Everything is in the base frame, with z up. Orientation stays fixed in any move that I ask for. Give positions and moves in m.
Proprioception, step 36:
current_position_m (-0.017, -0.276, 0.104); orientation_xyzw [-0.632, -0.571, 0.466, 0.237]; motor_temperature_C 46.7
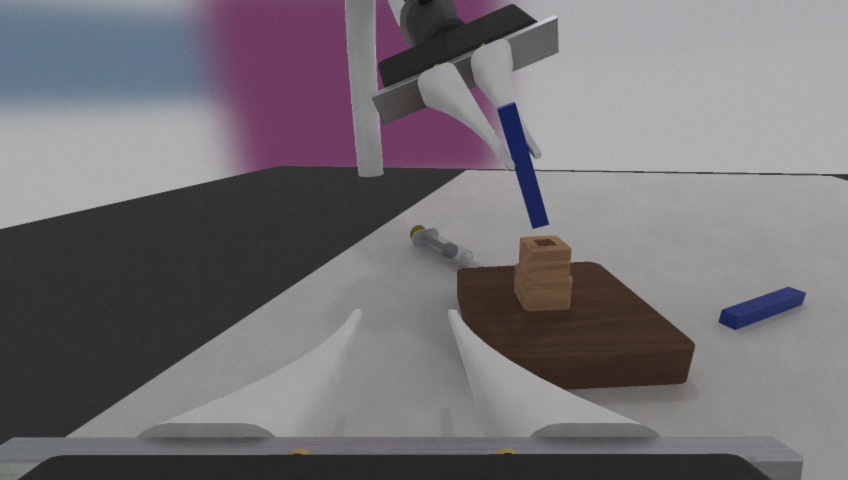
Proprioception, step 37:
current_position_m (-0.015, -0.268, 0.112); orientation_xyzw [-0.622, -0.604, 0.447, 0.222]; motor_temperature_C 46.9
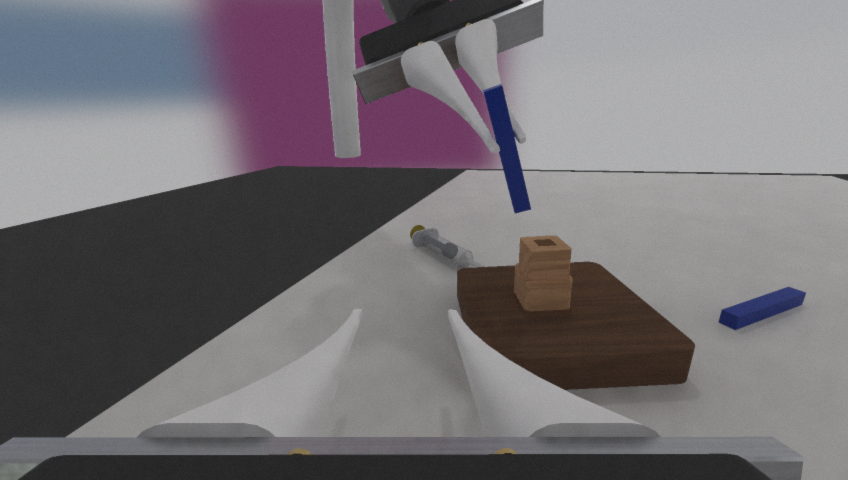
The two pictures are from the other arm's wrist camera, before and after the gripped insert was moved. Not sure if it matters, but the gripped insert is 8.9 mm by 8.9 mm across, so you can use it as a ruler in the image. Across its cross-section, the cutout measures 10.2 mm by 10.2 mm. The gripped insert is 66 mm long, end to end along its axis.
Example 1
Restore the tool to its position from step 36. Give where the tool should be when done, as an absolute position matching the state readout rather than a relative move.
(-0.017, -0.276, 0.104)
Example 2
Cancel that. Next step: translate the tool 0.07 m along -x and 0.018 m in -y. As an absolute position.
(-0.085, -0.286, 0.112)
